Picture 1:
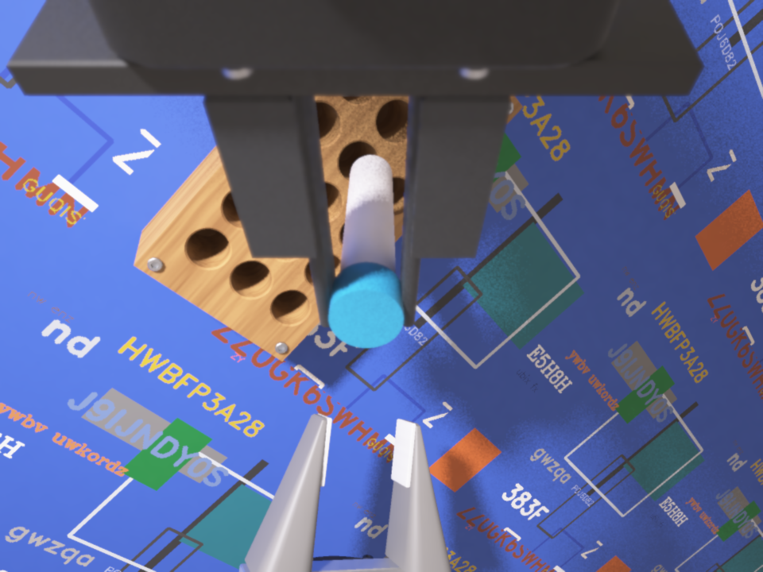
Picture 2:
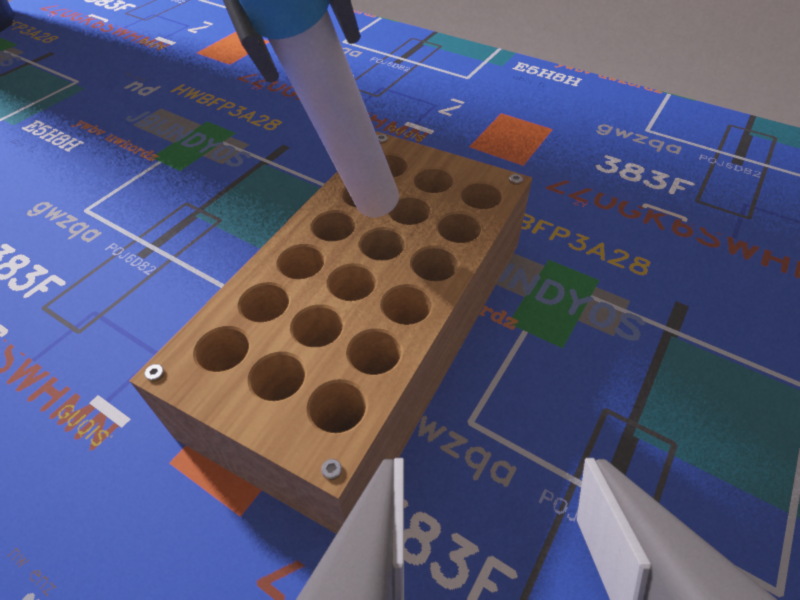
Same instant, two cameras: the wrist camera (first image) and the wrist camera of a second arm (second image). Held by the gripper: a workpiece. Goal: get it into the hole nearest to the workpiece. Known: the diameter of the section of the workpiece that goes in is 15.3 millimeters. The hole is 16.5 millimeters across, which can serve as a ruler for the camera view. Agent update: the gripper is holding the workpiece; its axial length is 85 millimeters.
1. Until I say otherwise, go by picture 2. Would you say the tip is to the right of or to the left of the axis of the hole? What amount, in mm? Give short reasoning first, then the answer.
Tip at [378, 200], hole at [382, 243]
Gap along the axis ≈ 20.1 mm
Pushed straight in, it lands at [380, 242]
Its miss has a component of 2.0 px to the left
Scale that way ≈ 2.68 px/mm
Offset = 2.0 / 2.68 = 0.7 mm
=> 0.7 mm left
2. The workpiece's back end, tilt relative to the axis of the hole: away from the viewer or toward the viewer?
Toward
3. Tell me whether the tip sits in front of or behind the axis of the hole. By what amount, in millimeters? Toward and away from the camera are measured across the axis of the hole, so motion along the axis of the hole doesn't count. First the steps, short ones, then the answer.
Picture 2: tip at [378, 200], hole at [382, 243]
Picture 1: tip at [371, 173], hole at [359, 162]
Let g be the gap along the axis, d the offset away from picture 2's camera, and s the offset to the right in picture 2
s ≈ -0.7 mm
In picture 2 it looks 14.8 mm out along the axis: 0.72 g + 0.69 d = 14.8
In picture 1 it looks -0.1 mm across the axis (down is positive): -0.86 d - 0.51 s = -0.1
Solving: g = 20.0 mm, d = 0.5 mm
=> 0.5 mm behind
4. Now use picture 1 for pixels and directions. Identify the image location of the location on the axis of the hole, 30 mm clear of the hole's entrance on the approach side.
[380, 182]
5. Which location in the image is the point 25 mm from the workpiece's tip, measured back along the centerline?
[370, 205]
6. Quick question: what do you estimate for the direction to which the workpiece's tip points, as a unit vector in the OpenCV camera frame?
[0.00, -0.58, 0.81]
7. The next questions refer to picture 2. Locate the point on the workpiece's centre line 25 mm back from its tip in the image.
[356, 152]
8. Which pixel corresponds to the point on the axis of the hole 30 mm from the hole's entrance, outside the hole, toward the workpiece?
[379, 177]
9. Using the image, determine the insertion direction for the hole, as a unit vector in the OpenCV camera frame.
[0.01, 0.64, 0.77]
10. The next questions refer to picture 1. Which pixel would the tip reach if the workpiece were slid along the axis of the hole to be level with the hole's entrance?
[357, 161]
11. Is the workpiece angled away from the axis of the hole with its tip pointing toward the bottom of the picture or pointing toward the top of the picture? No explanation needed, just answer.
Up
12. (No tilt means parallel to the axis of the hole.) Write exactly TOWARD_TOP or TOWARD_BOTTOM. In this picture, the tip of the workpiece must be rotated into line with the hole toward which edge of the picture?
TOWARD_BOTTOM
